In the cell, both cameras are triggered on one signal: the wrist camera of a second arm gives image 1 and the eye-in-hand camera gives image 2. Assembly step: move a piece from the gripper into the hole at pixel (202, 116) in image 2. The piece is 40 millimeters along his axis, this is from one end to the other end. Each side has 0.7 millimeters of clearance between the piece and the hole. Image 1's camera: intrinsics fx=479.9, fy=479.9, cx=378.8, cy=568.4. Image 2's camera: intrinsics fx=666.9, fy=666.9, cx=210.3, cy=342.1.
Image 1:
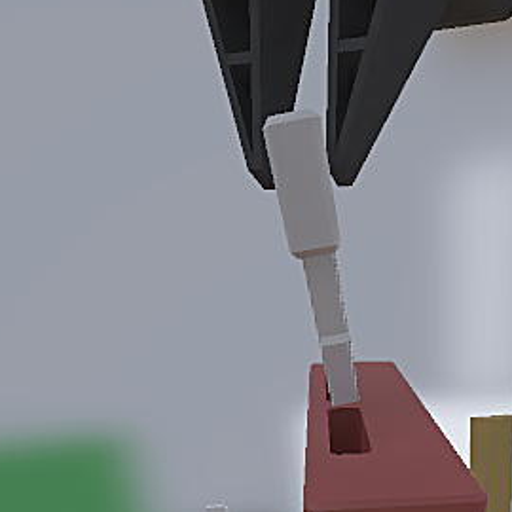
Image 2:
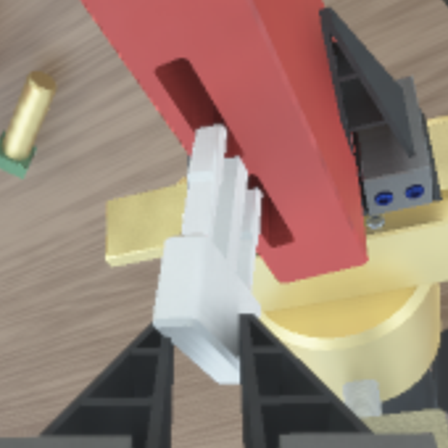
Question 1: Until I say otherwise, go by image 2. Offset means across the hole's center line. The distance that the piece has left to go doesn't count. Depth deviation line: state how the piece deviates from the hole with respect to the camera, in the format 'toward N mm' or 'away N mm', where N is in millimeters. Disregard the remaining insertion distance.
away 10.0 mm
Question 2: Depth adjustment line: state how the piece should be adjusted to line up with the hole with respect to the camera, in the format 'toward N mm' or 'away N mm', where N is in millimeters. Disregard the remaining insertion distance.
toward 10.0 mm
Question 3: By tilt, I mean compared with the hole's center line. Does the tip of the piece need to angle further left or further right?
Further left
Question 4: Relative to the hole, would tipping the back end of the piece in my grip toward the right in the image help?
Yes
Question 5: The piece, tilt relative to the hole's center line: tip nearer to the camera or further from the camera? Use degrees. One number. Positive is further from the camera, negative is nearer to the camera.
-5
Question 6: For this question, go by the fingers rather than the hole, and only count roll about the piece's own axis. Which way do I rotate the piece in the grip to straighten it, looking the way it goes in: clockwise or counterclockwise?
clockwise
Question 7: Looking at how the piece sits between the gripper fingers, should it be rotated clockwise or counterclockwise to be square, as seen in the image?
Clockwise
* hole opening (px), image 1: [339, 386]
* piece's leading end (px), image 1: [345, 387]
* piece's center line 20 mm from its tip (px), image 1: [323, 274]
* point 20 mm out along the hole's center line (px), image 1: [334, 284]
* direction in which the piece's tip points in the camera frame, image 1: [0.15, 0.80, 0.59]
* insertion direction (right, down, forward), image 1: [0.01, 0.83, 0.55]
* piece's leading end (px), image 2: [231, 164]
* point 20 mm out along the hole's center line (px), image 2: [202, 205]
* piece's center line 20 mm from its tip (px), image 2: [219, 256]
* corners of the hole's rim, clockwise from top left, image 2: [151, 68], [185, 55], [246, 156], [216, 166]
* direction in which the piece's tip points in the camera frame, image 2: [0.12, -0.92, 0.36]
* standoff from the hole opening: 2.4 mm
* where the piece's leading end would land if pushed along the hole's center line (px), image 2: [231, 154]
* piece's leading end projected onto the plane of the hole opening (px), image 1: [345, 399]
